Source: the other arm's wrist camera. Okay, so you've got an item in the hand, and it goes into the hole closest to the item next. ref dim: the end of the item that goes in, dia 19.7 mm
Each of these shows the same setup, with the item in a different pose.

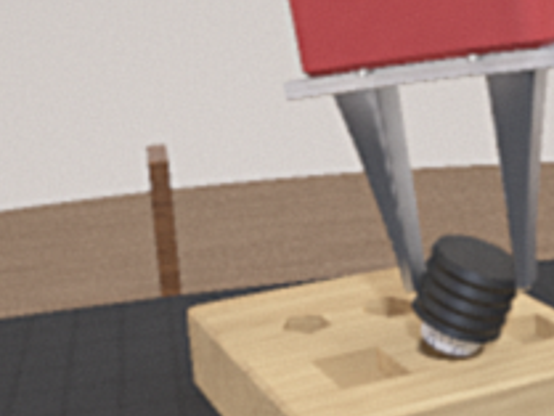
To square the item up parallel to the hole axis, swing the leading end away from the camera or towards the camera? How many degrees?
6 deg towards
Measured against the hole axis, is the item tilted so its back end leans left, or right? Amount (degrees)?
17 deg right
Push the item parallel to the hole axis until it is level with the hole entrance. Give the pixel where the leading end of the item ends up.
[448, 347]
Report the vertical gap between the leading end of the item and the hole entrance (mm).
3

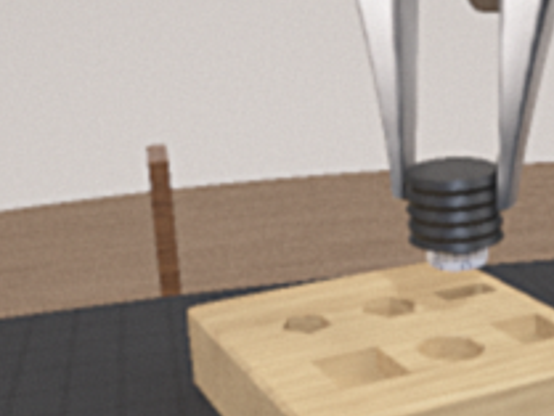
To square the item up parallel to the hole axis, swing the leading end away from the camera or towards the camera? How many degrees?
3 deg towards
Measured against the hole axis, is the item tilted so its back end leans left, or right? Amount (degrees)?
4 deg left
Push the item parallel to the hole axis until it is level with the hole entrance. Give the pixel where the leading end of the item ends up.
[455, 338]
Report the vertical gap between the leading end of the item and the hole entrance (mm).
28

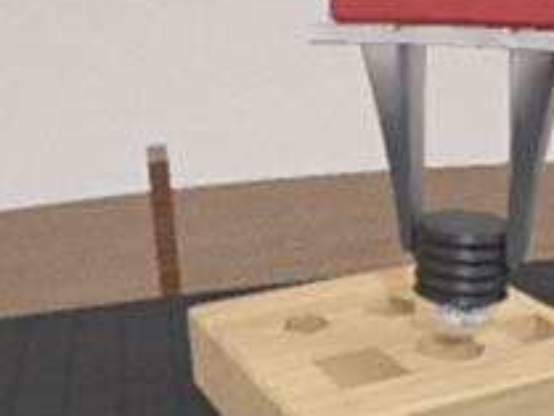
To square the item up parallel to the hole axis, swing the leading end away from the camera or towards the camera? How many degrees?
0 deg
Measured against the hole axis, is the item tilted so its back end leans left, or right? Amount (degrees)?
2 deg right
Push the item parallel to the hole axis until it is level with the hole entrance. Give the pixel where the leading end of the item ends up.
[458, 348]
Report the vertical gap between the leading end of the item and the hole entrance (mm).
12

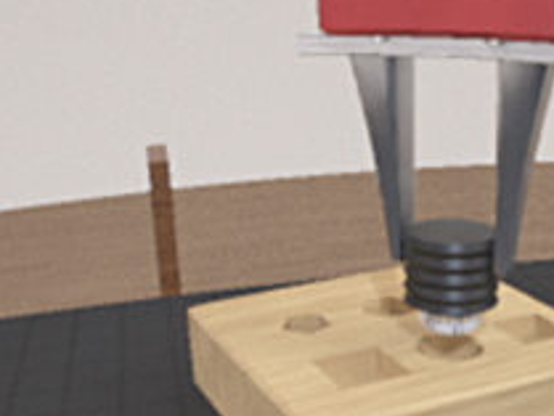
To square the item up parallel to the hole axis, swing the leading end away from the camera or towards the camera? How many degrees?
0 deg
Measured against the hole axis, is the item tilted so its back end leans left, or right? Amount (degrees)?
0 deg
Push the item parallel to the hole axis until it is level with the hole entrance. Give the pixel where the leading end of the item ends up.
[450, 346]
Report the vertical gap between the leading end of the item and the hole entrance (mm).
9

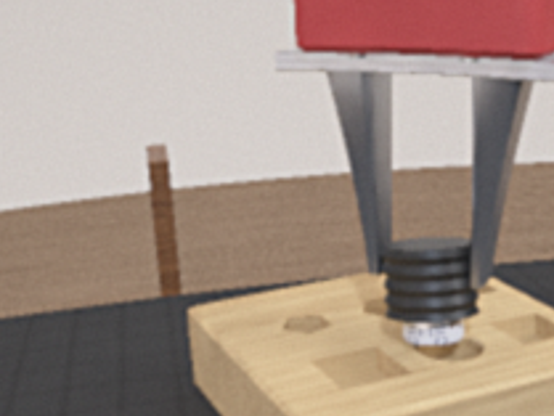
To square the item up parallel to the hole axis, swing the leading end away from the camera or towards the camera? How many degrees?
9 deg away
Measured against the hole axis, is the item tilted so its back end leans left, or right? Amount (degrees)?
4 deg left
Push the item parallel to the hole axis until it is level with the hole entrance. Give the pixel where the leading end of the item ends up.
[433, 348]
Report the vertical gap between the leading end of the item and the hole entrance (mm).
4
